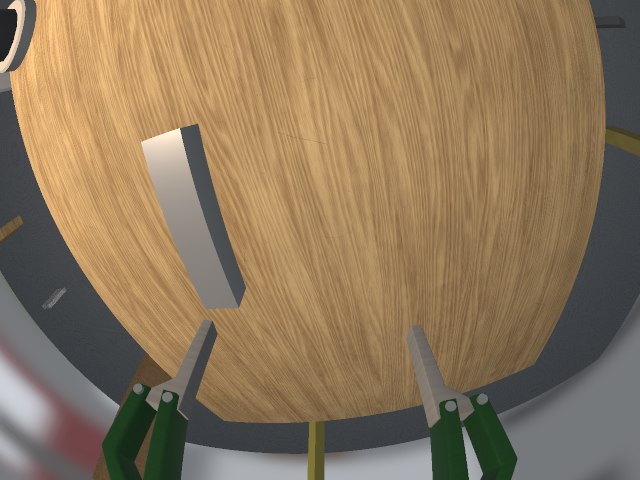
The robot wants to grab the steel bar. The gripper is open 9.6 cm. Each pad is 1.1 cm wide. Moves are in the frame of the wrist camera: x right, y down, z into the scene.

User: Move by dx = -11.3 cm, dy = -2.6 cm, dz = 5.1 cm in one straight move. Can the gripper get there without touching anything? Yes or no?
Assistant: Yes
